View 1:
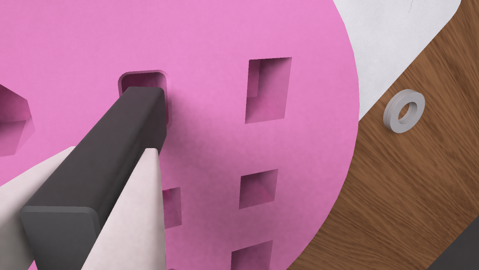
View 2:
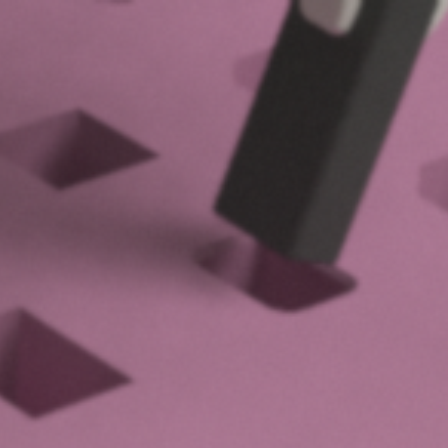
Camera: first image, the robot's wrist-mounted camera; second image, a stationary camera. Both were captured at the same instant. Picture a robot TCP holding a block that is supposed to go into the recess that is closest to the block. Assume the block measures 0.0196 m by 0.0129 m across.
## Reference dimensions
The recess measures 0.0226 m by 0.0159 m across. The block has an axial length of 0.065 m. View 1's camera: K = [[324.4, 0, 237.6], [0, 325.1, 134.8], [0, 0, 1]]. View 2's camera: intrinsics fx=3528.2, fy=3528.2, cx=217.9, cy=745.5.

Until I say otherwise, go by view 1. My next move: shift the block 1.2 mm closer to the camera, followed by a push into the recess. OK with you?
Not yet. Tilt the block's tail end 20° right and 8° farther from the camera, pivoting on its tip. Then make that move, and slide it straight in.
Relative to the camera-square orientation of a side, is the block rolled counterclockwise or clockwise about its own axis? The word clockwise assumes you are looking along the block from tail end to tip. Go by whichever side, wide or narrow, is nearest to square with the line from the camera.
counterclockwise
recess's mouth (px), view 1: [146, 103]
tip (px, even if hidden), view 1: [147, 112]
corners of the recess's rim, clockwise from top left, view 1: [120, 75], [166, 72], [169, 128], [127, 134]
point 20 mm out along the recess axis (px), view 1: [156, 127]
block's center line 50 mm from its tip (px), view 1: [97, 199]
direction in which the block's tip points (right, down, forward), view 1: [-0.03, -0.44, 0.90]
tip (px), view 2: [273, 238]
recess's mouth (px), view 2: [274, 270]
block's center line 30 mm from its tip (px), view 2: [341, 61]
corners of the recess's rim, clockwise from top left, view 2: [190, 255], [264, 229], [359, 284], [284, 312]
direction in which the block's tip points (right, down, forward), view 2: [-0.35, 0.86, 0.36]
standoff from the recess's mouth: 4.8 mm
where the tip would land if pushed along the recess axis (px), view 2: [270, 265]
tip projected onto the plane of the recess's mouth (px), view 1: [145, 107]
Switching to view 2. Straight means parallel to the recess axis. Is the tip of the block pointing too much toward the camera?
Yes
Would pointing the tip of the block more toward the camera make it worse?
Yes
